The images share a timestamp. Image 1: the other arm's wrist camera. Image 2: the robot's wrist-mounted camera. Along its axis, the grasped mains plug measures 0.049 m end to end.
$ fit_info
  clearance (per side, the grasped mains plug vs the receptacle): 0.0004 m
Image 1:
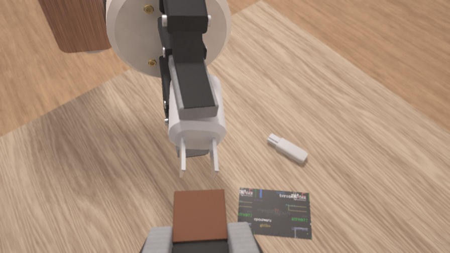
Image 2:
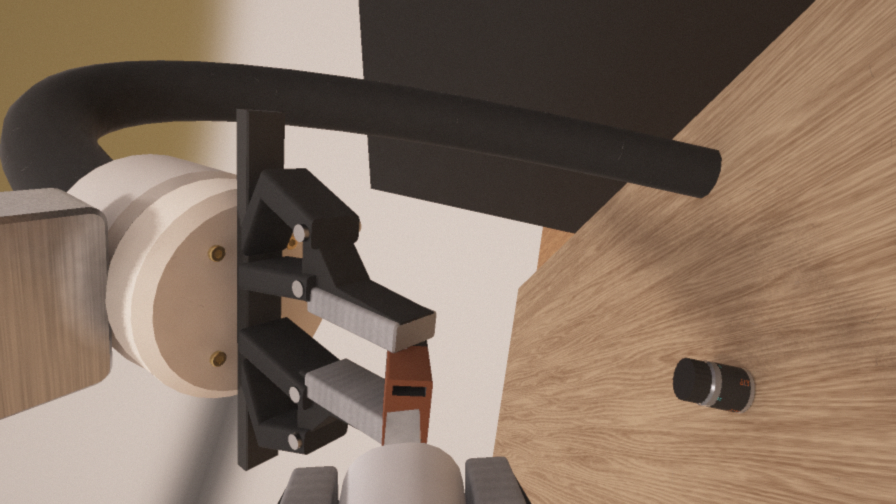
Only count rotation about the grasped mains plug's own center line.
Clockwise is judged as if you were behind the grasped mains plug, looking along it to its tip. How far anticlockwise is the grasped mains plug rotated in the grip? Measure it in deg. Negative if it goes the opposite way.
+5
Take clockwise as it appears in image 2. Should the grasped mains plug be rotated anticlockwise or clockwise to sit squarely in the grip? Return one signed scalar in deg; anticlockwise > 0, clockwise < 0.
-5
